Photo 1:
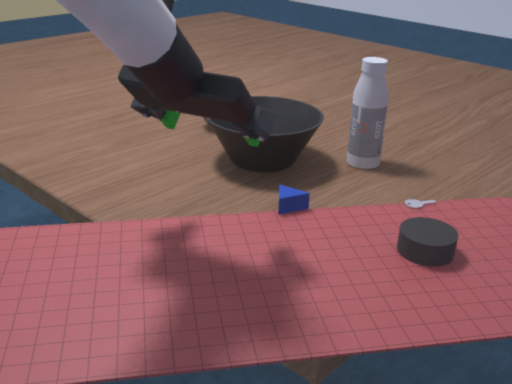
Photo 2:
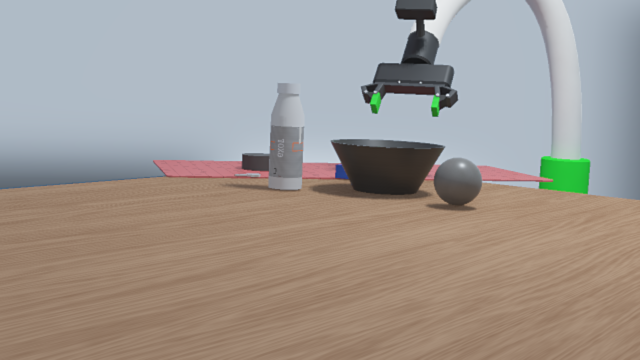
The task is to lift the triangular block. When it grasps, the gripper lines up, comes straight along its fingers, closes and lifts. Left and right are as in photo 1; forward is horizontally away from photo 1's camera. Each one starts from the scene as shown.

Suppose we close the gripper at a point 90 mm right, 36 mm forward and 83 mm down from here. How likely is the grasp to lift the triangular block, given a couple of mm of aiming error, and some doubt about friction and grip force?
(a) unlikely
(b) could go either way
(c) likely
c

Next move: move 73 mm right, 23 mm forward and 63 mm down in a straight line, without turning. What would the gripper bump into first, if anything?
Nothing

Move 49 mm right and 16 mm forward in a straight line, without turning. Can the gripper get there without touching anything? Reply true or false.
true
